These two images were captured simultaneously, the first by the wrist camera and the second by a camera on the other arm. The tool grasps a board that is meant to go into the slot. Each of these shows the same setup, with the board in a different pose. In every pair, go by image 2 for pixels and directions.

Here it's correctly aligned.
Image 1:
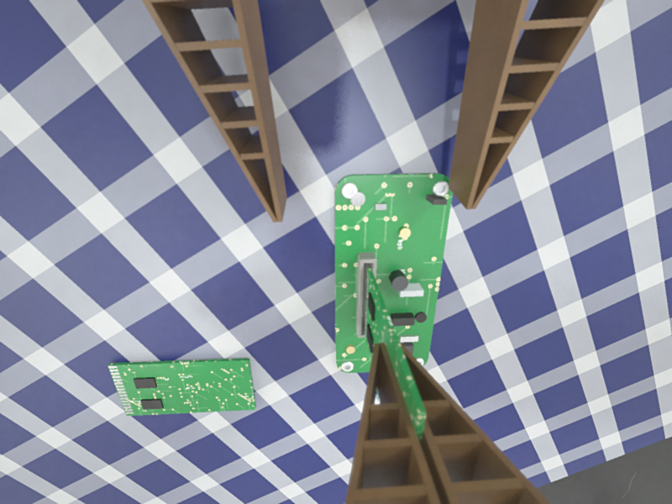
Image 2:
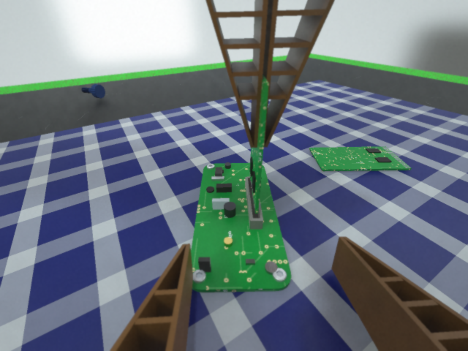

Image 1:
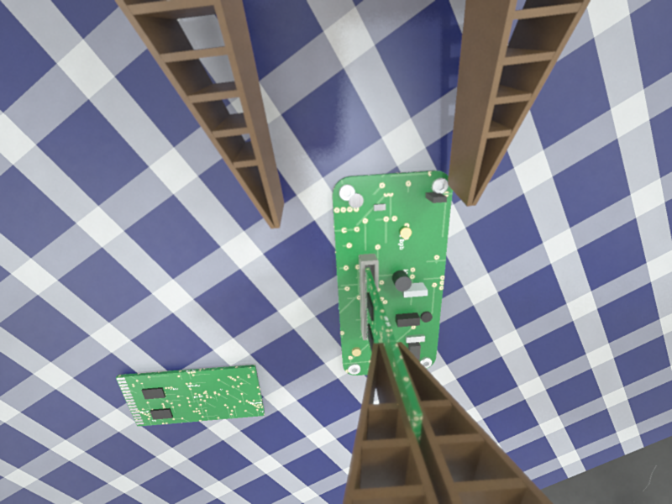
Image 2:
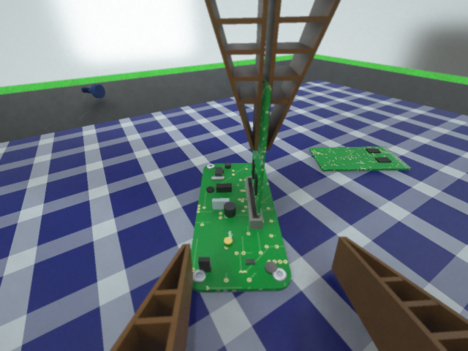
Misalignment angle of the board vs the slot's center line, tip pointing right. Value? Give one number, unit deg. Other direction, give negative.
0
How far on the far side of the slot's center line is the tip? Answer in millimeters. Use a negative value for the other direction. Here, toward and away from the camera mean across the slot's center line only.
0.0
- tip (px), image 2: (255, 195)
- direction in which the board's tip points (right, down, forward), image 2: [0.02, 0.81, 0.58]

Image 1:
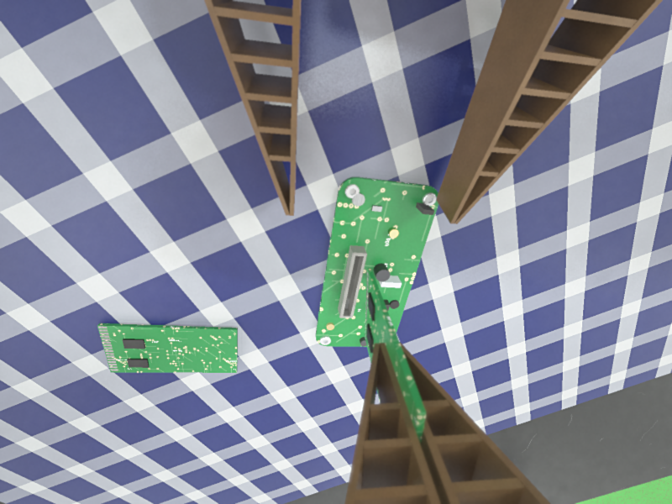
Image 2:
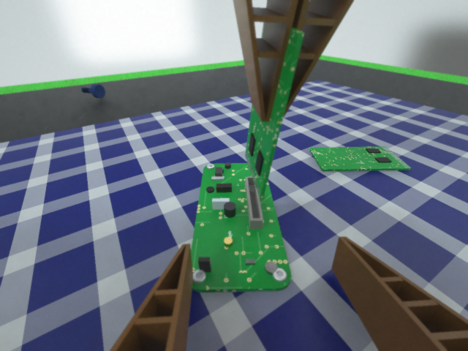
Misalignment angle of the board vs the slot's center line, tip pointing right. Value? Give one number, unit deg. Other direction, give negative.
-5
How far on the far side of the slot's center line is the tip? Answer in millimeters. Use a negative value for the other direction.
-6.7
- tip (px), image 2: (253, 175)
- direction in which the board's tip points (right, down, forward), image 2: [-0.06, 0.74, 0.66]

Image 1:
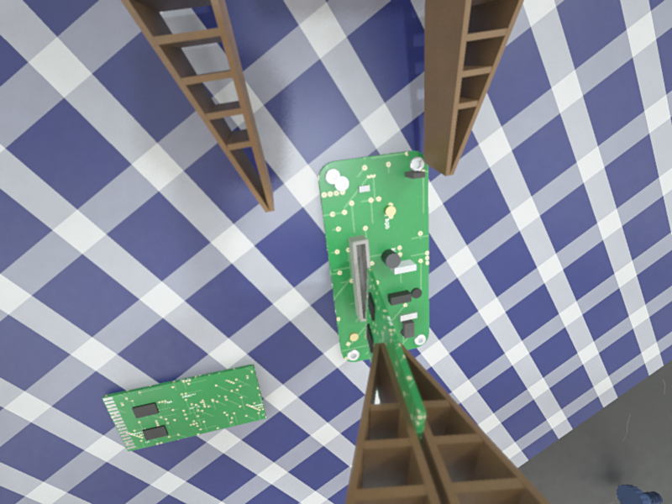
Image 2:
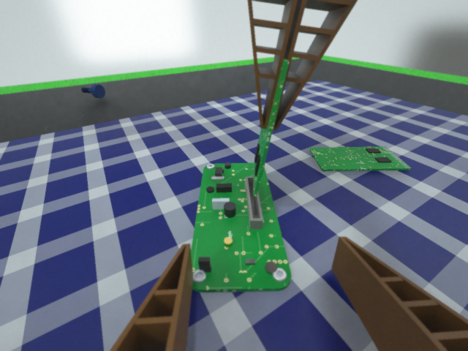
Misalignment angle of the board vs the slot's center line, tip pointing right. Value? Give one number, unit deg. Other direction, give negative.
-8
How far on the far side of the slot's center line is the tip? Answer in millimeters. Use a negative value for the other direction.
6.1
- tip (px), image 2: (254, 179)
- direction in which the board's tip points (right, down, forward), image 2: [-0.12, 0.83, 0.54]

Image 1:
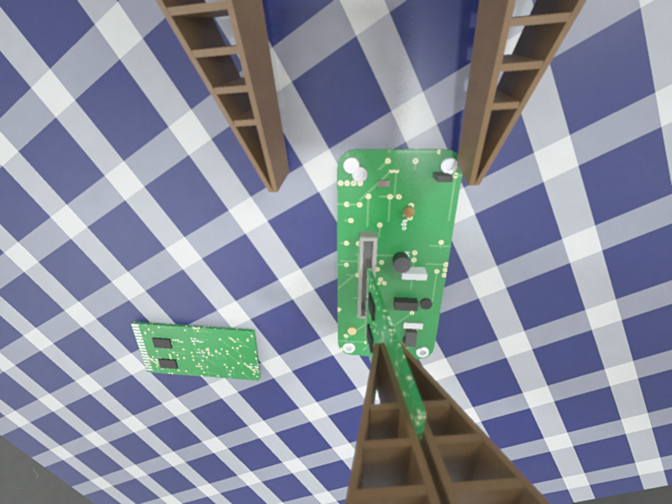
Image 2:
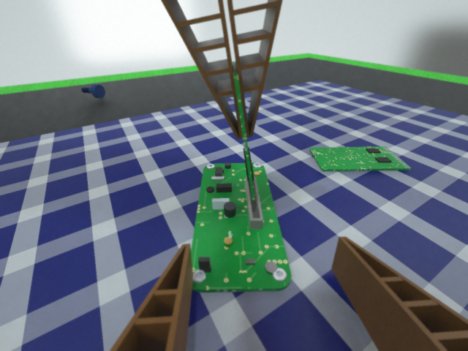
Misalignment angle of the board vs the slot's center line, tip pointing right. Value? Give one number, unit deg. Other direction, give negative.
8
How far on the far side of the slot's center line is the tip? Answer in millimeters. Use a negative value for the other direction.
8.7
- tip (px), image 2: (251, 181)
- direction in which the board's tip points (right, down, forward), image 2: [0.17, 0.79, 0.59]

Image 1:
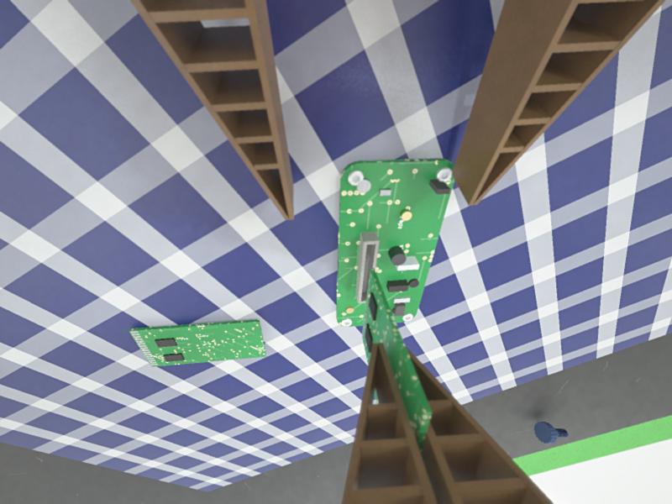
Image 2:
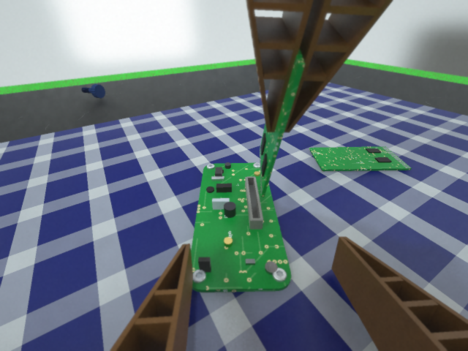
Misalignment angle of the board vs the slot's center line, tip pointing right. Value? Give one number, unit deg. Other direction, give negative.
-6
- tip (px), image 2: (261, 171)
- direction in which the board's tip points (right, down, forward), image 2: [-0.04, 0.63, 0.78]
